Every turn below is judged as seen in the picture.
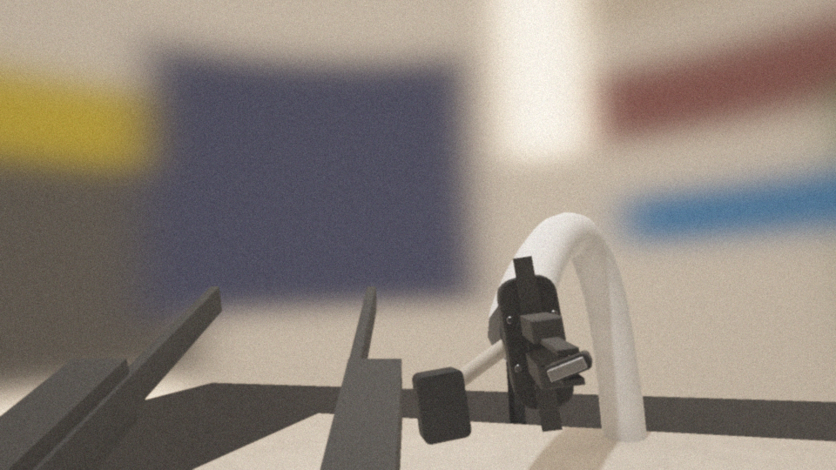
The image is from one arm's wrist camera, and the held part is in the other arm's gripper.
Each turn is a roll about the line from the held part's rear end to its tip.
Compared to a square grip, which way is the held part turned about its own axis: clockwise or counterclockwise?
Counterclockwise
